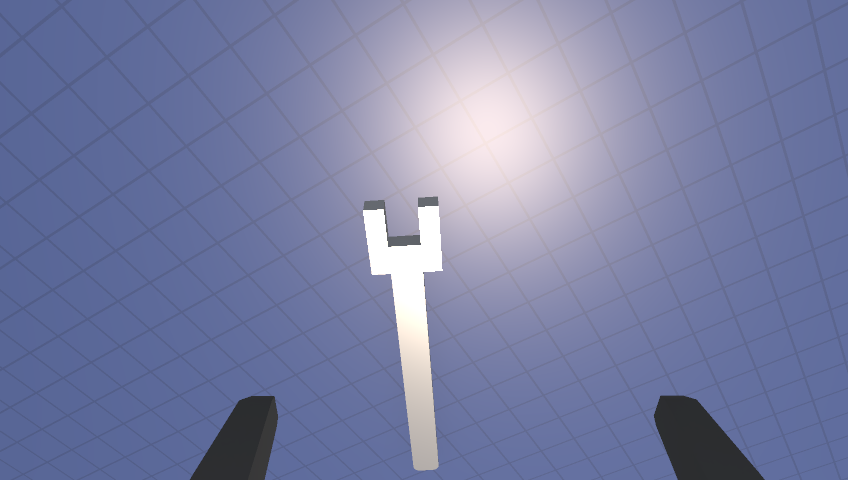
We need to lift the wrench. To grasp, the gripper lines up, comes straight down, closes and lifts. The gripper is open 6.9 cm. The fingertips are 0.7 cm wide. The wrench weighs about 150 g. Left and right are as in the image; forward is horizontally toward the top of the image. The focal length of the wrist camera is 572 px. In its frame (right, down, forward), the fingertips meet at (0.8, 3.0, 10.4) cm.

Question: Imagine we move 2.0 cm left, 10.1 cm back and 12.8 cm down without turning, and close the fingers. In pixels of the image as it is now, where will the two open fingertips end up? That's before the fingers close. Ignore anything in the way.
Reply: (320, 344) and (469, 344)

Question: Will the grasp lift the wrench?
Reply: Yes.

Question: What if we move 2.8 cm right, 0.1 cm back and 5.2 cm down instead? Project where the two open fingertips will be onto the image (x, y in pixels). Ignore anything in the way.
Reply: (425, 252) and (689, 253)

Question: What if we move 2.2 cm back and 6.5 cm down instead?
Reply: (331, 288) and (562, 288)

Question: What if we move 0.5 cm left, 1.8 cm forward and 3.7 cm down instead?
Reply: (274, 218) and (590, 219)

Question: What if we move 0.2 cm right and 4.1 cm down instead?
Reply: (317, 275) and (603, 275)

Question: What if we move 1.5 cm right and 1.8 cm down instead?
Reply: (365, 339) and (697, 339)

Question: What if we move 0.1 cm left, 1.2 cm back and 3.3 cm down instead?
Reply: (305, 335) and (591, 336)

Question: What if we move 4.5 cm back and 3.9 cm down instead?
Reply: (326, 409) and (573, 408)
